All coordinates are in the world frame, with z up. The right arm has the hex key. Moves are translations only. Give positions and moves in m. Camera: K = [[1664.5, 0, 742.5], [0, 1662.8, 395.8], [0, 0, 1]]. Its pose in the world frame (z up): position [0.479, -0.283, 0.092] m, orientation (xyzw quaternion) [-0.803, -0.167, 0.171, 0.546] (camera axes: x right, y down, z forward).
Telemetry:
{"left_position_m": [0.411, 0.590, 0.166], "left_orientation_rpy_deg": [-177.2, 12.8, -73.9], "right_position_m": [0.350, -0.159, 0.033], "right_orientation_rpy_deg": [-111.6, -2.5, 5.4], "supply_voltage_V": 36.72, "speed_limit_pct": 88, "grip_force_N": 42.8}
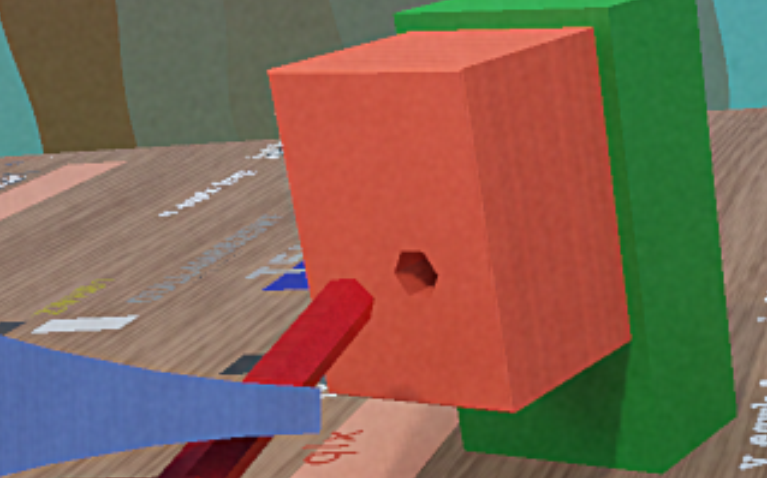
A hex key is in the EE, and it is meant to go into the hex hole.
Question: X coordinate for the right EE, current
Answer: 0.350
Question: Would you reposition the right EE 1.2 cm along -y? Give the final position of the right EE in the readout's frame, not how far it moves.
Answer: [0.350, -0.171, 0.033]
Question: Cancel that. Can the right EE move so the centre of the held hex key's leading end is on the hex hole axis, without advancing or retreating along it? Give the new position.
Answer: [0.350, -0.159, 0.032]
